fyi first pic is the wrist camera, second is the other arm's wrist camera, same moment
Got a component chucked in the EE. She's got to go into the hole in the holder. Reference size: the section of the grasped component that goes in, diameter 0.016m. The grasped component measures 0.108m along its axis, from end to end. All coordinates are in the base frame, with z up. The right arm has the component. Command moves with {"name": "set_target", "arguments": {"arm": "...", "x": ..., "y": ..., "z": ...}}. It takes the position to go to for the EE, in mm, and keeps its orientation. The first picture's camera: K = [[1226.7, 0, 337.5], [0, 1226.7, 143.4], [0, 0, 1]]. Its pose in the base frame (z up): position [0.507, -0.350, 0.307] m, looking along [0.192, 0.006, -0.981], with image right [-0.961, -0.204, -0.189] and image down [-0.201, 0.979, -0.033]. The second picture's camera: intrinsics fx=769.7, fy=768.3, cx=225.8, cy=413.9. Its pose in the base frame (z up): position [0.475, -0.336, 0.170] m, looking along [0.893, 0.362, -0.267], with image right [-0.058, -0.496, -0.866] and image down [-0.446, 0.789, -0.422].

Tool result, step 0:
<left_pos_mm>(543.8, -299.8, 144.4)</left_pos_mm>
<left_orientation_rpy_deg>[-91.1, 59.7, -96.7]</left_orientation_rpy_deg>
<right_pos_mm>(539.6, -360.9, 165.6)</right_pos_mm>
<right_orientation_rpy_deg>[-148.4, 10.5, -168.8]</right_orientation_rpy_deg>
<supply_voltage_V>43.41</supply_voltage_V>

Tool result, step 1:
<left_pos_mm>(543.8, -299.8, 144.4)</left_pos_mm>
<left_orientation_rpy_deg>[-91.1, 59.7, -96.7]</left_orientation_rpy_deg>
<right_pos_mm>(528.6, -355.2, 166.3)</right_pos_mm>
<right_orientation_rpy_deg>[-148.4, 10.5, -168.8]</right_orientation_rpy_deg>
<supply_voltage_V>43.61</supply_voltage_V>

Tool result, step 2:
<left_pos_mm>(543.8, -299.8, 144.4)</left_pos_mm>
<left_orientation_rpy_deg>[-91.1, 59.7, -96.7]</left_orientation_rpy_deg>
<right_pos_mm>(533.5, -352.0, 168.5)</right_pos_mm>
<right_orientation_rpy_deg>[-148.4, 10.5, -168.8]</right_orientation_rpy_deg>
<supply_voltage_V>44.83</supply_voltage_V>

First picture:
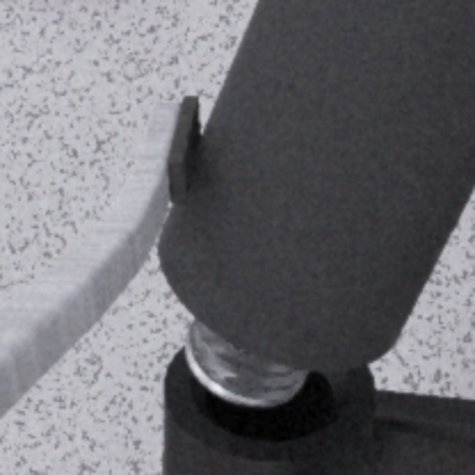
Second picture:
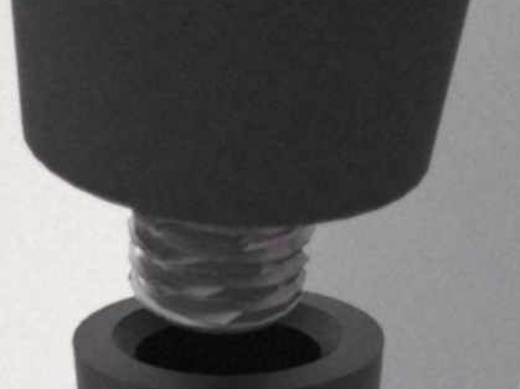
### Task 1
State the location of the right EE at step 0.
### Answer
(539.6, -360.9, 165.6)
